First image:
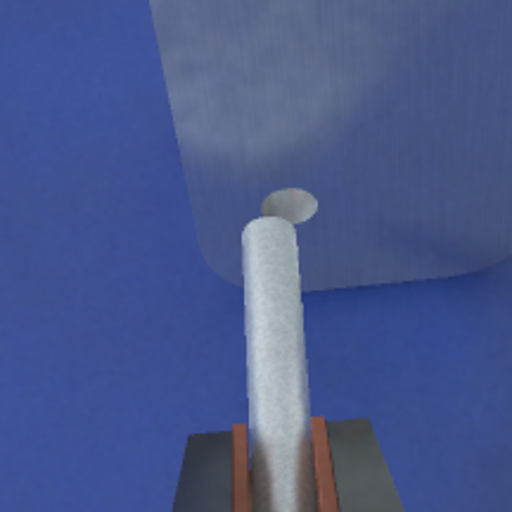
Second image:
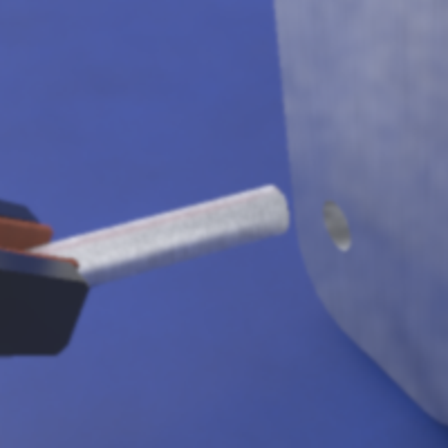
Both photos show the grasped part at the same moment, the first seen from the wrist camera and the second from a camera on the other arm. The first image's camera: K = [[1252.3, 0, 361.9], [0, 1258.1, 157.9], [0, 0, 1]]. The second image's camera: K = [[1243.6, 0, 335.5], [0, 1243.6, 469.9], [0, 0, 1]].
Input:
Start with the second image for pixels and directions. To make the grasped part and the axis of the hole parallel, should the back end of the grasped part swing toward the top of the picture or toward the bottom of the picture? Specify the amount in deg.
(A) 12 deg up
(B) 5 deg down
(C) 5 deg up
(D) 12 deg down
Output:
B
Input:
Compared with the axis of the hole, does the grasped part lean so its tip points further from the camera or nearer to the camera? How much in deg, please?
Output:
4 deg further
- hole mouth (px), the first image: (289, 207)
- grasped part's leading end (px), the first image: (268, 233)
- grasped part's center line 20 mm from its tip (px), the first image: (277, 375)
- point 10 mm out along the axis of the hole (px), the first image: (295, 275)
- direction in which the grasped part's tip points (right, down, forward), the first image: [-0.10, -0.66, 0.75]
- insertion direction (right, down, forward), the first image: [-0.11, -0.74, 0.67]
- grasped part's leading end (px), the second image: (278, 209)
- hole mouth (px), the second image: (336, 225)
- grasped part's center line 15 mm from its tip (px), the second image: (168, 239)
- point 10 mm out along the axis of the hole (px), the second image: (267, 253)
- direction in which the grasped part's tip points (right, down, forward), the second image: [0.85, -0.32, 0.41]
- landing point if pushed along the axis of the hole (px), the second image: (324, 191)
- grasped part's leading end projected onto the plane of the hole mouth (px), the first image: (265, 188)
